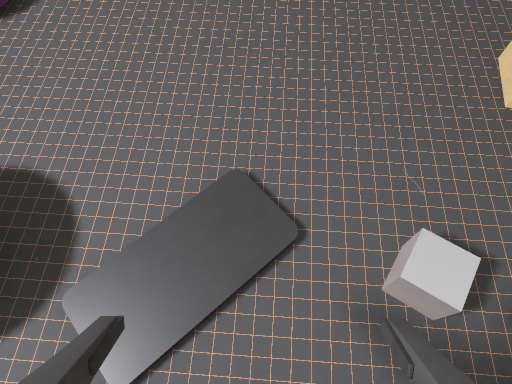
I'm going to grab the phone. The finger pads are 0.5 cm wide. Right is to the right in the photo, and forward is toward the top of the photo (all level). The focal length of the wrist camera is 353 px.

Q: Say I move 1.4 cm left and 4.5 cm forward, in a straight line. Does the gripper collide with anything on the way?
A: No
